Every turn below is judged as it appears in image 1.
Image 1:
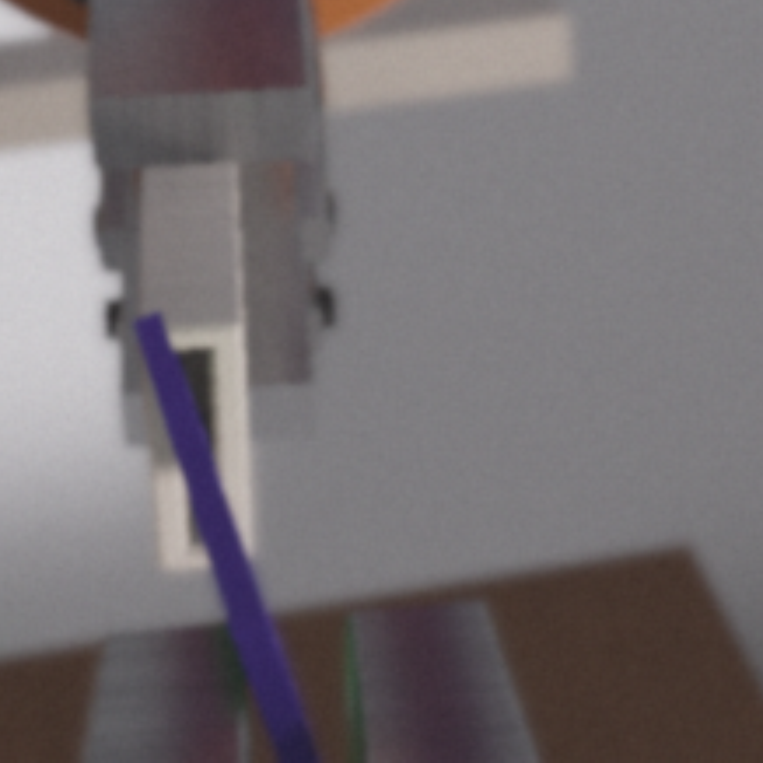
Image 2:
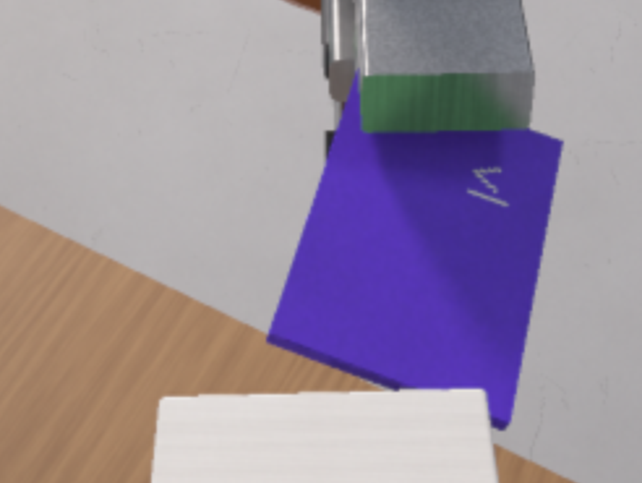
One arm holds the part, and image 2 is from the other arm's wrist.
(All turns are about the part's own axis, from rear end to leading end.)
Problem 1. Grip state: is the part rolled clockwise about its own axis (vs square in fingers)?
No
